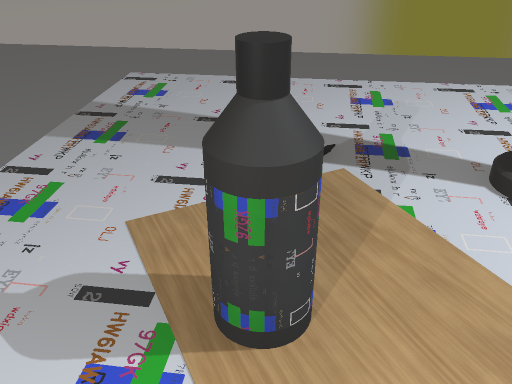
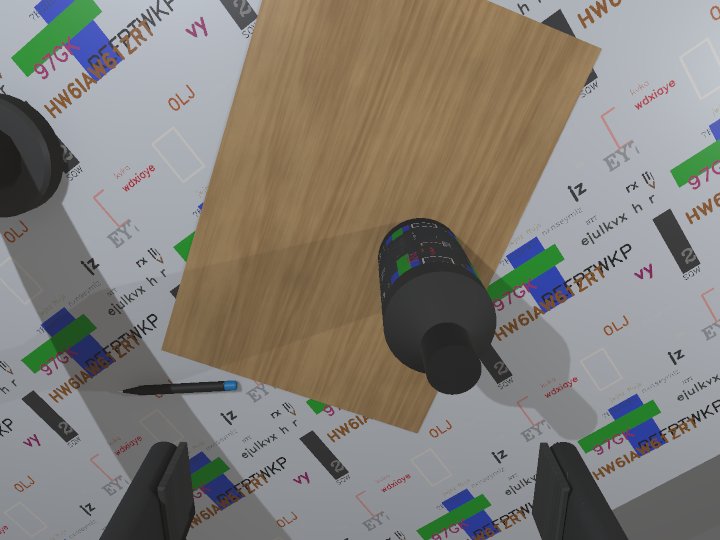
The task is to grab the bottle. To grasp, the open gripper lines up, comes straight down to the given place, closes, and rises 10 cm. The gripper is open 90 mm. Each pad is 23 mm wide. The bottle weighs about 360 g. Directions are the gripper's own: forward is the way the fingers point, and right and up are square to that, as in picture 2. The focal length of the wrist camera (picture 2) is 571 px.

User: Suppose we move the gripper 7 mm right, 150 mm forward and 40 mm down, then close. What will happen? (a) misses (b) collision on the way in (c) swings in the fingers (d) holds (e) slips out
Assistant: b

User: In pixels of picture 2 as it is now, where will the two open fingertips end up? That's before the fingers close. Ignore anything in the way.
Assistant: [292, 350] and [461, 350]

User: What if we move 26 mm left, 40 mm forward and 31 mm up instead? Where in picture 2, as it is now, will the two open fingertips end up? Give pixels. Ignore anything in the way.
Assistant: [136, 308] and [425, 308]

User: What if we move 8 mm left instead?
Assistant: [162, 476] and [505, 476]

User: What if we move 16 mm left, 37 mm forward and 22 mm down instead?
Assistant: [182, 459] and [450, 460]

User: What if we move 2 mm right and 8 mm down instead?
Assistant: [200, 502] and [538, 502]

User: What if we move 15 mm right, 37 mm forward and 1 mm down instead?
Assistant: [269, 403] and [547, 403]

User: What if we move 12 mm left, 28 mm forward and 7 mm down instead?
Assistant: [180, 437] and [468, 437]

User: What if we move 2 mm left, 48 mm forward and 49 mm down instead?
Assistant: [235, 500] and [479, 500]
